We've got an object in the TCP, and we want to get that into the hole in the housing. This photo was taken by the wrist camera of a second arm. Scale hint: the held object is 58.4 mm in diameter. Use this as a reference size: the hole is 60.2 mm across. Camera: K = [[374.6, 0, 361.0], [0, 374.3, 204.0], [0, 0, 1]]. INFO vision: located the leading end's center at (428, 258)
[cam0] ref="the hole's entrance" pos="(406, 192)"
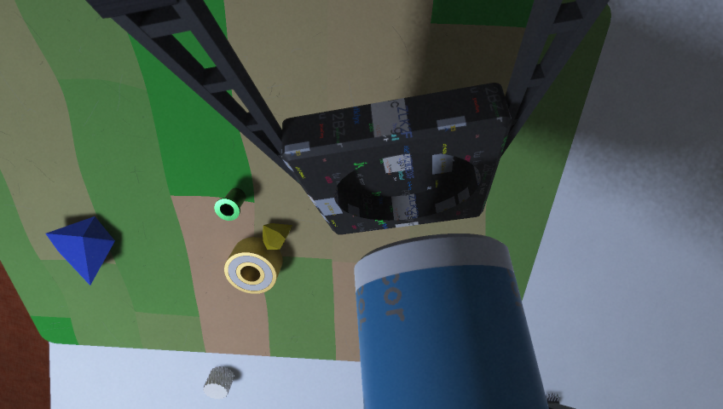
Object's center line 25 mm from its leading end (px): (439, 325)
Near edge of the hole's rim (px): (399, 155)
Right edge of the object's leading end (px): (500, 249)
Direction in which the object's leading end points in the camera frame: [-0.08, -0.90, 0.42]
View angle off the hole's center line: 64°
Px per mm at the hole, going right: 2.4
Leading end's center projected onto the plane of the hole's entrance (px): (418, 193)
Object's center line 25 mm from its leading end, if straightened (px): (439, 325)
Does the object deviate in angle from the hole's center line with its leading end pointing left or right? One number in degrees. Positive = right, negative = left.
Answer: 0
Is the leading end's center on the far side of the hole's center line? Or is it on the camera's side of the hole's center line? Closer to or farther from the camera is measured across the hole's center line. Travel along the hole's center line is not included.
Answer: Far side
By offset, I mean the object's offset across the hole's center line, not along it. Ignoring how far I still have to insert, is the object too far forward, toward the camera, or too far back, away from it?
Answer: It's too far back.
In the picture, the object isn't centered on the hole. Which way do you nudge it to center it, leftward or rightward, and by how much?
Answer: Leftward, 5.0 mm
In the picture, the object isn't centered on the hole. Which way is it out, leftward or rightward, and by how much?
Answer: Rightward, 5.0 mm
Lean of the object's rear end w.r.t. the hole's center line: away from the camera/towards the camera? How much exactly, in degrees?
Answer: 0°
